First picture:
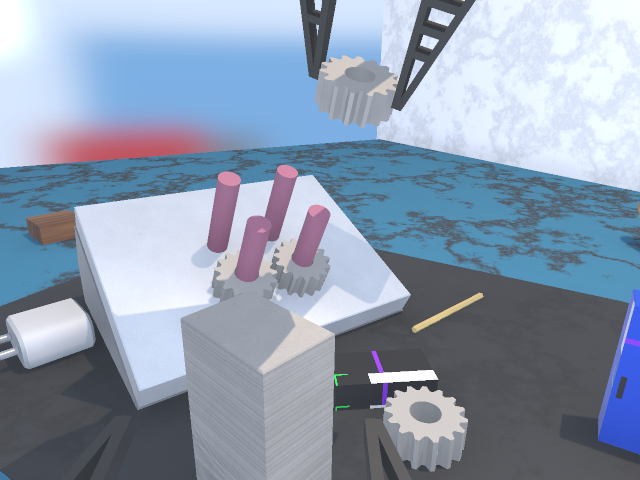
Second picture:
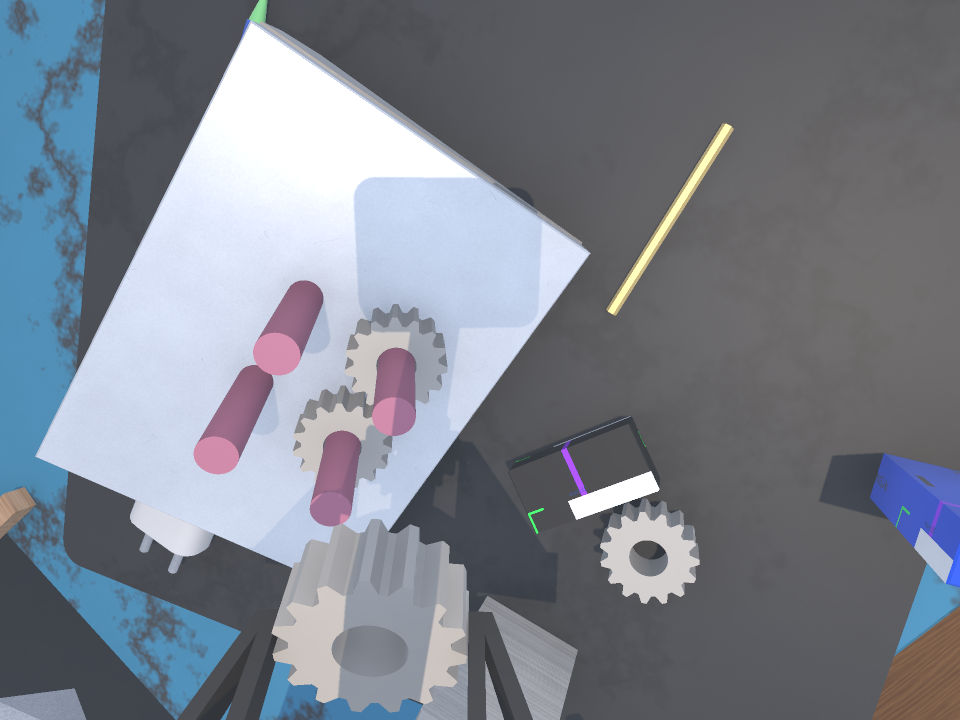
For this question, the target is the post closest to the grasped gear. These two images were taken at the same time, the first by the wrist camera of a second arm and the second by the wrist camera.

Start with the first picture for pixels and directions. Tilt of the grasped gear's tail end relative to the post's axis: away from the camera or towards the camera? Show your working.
Leading end at [353, 105]
10 mm back along its center line: [357, 86]
If it were straight, that would be at [360, 86]
The difference has a component of 0.7 px towards the camera
At about 0.86 px/mm, that's 0.7 / 0.86 = 0.8 mm
Its tail end leans asin(0.8 / 10) = 5° that way, so its leading end points away from the camera
Final answer: Towards

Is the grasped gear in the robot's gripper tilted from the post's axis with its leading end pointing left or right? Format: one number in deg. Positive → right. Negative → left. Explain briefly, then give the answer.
Leading end at [353, 105]
10 mm back along its center line: [357, 86]
If it were straight, that would be at [360, 86]
The difference has a component of 2.4 px left
At about 2.18 px/mm, that's 2.4 / 2.18 = 1.1 mm
Its tail end leans asin(1.1 / 10) = 6° that way, so its leading end points right
Final answer: 6

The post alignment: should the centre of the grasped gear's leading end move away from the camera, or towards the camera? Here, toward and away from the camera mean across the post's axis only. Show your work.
The first picture: leading end at [353, 105], post at [319, 212]
The second picture: leading end at [380, 586], post at [394, 416]
Let g be the gap along the axis, d the offset away from the first picture's camera, and s the offset to the right in the first picture
s ≈ -2.2 mm
In the first picture it looks 52.7 mm out along the axis: 0.79 g + 0.61 d = 52.7
In the second picture it looks 35.4 mm out along the axis: 0.46 g - 0.85 d - 0.26 s = 35.4
Solving: g = 69.4 mm, d = -3.4 mm
Final answer: Away
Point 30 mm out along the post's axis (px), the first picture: [334, 170]
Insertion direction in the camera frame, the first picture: [-0.27, 0.71, 0.65]
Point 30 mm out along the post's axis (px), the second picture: [391, 469]
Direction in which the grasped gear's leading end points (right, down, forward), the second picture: [0.00, -0.48, 0.88]
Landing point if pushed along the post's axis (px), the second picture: [389, 428]
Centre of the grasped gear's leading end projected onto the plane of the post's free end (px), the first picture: [314, 214]

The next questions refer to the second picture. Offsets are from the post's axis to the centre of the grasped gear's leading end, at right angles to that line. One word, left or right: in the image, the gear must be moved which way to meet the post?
right

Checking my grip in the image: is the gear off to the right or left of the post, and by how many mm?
Left, 1.1 mm

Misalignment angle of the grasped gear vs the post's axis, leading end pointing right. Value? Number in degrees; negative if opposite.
5

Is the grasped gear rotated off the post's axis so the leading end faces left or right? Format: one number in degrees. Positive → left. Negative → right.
-5
